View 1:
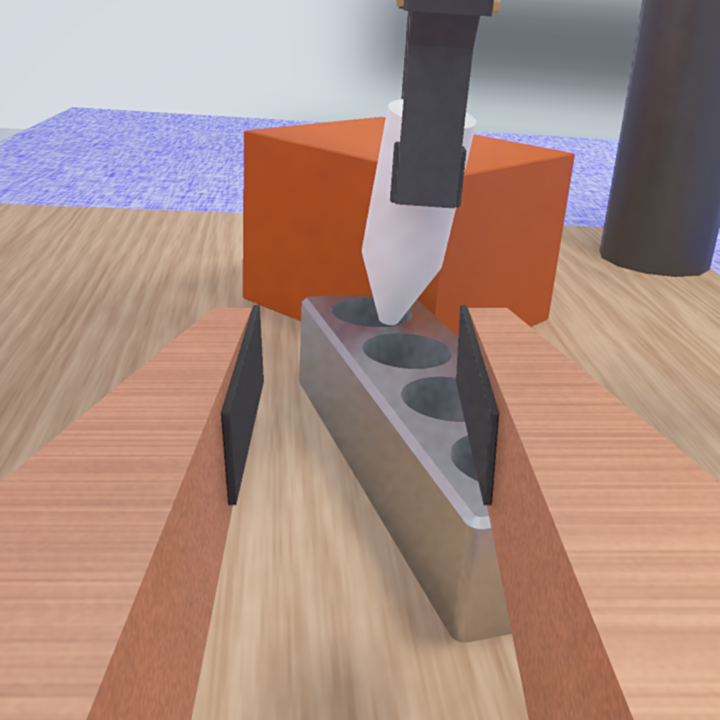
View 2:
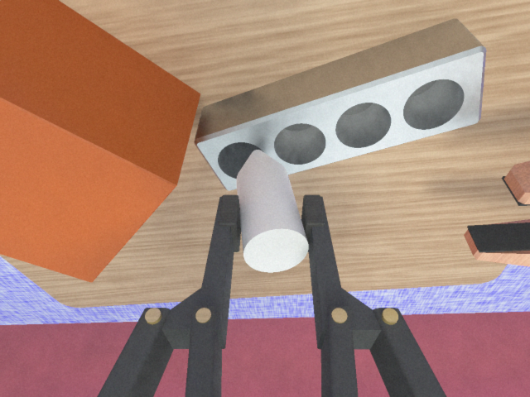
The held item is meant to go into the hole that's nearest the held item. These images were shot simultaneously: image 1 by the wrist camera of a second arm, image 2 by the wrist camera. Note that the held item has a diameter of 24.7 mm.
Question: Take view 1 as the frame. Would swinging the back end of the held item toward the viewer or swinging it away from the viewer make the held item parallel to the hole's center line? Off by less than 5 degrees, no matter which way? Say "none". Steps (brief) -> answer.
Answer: Leading end at [388, 320]
30 mm back along its center line: [407, 233]
If it were straight, that would be at [396, 227]
The difference has a component of 3.6 px toward the viewer
At about 0.87 px/mm, that's 3.6 / 0.87 = 4.1 mm
Its back end leans asin(4.1 / 30) = 8° that way, so its leading end points away from the viewer
Final answer: away
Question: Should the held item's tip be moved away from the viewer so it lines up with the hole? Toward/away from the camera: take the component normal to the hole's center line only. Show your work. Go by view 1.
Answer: View 1: leading end at [388, 320], hole at [371, 311]
View 2: leading end at [257, 154], hole at [242, 161]
Let g be the gap along the axis, d the offset away from view 1's camera, and s the offset to the right in view 1
s ≈ 5.7 mm
In view 1 it looks -2.2 mm out along the axis: 0.94 g + 0.35 d = -2.2
In view 2 it looks 7.3 mm across the axis (right is positive): -0.99 d - 0.11 s = 7.3
Solving: g = 0.6 mm, d = -8.0 mm
Final answer: yes
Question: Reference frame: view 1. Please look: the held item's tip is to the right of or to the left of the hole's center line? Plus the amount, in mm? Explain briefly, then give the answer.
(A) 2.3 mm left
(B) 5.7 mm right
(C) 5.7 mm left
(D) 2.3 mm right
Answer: Leading end at [388, 320], hole at [371, 311]
Gap along the axis ≈ 0.7 mm
Pushed straight in, it lands at [388, 322]
Its miss has a component of 17.6 px to the right
Scale that way ≈ 3.11 px/mm
Offset = 17.6 / 3.11 = 5.7 mm
Final answer: B
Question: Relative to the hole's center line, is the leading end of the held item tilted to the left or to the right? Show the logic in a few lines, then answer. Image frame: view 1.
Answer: Leading end at [388, 320]
30 mm back along its center line: [407, 233]
If it were straight, that would be at [396, 227]
The difference has a component of 11.0 px to the right
At about 3.33 px/mm, that's 11.0 / 3.33 = 3.3 mm
Its back end leans asin(3.3 / 30) = 6° that way, so its leading end points to the left
Final answer: left
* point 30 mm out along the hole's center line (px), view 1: [378, 221]
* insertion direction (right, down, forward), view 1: [-0.06, 0.91, 0.40]
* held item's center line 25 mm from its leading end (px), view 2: [263, 184]
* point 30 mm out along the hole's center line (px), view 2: [239, 203]
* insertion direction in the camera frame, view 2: [0.00, -0.74, 0.68]
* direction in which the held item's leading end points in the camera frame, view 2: [-0.13, -0.65, 0.75]
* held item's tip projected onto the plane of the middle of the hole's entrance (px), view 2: [257, 153]
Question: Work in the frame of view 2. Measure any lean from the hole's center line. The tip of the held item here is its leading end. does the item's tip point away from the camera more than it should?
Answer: yes
